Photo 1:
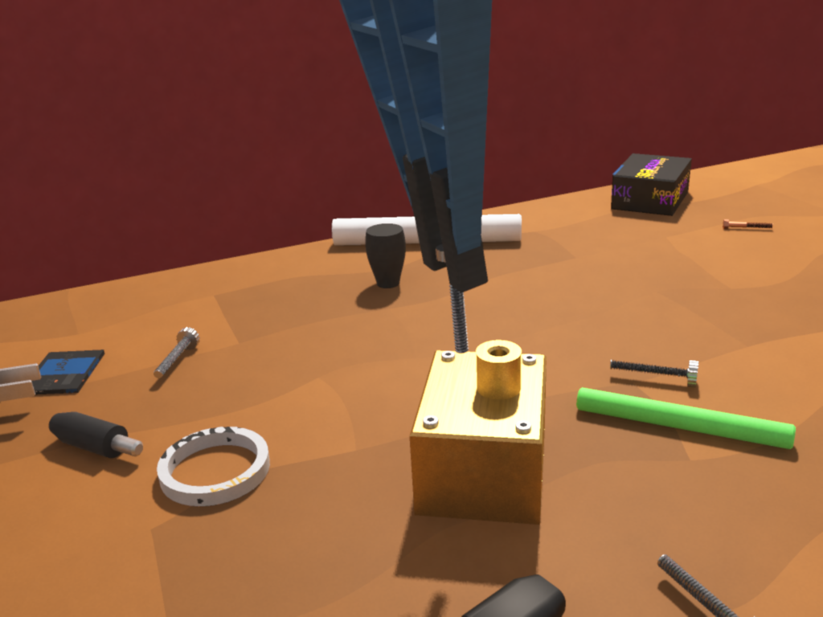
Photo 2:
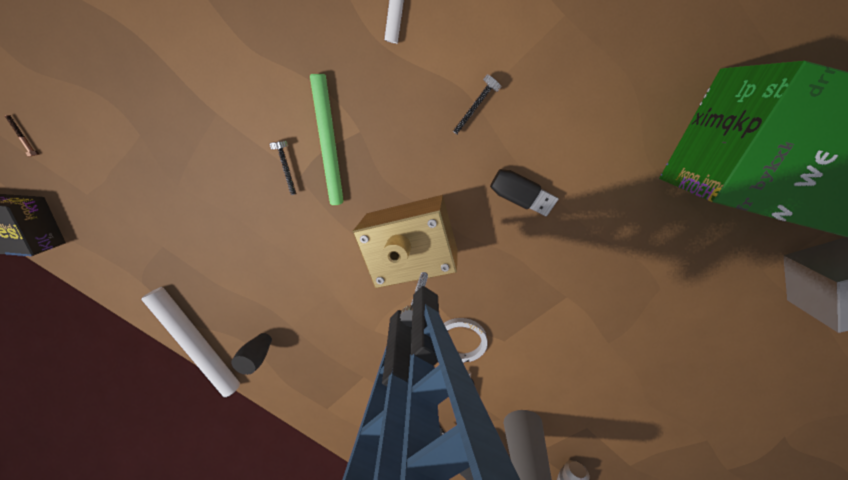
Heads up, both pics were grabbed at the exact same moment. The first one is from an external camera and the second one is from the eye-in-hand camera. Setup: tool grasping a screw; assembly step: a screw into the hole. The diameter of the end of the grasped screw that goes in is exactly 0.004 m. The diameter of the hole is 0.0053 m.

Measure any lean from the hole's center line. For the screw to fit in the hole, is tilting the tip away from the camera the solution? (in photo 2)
Yes

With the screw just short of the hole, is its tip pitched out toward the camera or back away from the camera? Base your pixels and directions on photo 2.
Out toward the camera
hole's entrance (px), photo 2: (394, 256)

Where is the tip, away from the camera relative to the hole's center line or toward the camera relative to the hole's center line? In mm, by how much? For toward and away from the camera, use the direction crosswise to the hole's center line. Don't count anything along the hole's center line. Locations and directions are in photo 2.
away, 0.4 mm
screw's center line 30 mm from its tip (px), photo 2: (412, 316)
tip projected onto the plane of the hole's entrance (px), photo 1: (462, 373)
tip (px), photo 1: (461, 351)
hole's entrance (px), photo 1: (498, 351)
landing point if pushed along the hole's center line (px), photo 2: (425, 267)
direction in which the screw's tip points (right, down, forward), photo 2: [0.17, -0.48, 0.86]
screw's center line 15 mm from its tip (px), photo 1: (457, 302)

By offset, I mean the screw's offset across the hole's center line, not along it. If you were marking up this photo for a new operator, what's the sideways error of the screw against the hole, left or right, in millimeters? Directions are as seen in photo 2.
Right, 17.1 mm
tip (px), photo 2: (424, 274)
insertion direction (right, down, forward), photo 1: [0.05, 0.90, 0.44]
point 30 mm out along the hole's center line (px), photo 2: (381, 288)

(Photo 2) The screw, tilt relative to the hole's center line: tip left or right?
right

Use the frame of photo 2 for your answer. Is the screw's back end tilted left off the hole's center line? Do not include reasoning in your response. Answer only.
yes

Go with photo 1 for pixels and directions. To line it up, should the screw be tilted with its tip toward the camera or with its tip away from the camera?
Tilt it 5.4° with its tip away from the camera.

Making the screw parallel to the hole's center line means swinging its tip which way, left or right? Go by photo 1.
left
